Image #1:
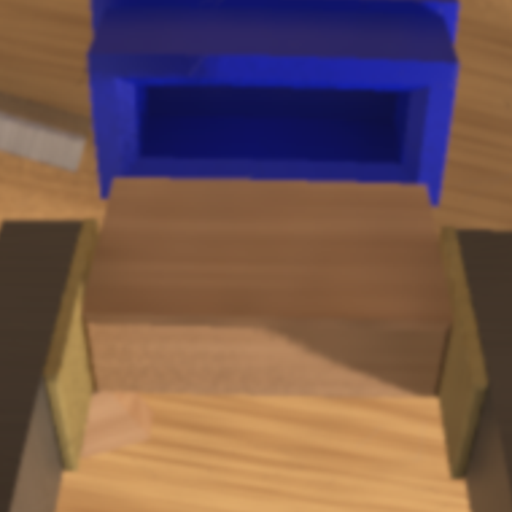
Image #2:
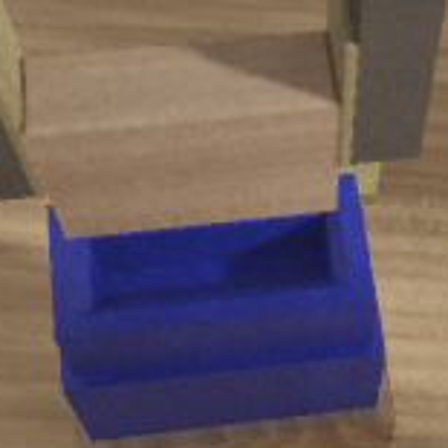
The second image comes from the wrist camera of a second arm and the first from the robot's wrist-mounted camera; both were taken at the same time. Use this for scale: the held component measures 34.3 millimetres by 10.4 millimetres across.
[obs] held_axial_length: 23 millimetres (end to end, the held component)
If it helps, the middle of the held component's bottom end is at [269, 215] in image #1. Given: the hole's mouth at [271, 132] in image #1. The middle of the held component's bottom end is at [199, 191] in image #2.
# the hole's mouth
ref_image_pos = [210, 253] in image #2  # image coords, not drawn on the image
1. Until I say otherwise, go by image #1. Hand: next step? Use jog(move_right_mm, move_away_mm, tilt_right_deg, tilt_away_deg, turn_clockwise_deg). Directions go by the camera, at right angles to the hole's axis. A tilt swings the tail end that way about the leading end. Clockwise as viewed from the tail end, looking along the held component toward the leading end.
jog(0.0, -0.3, 0, 0, 0)
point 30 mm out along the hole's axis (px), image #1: [267, 285]
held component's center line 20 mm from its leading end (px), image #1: [266, 337]
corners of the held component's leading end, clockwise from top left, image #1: [121, 179], [418, 186], [410, 249], [126, 243]
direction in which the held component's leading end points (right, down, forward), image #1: [-0.01, -0.65, 0.76]
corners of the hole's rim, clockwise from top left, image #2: [85, 232], [325, 207], [335, 274], [90, 301]
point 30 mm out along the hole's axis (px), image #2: [189, 133]
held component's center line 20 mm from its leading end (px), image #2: [182, 97]
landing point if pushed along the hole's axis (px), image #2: [210, 255]
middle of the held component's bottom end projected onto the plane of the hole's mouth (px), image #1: [271, 134]
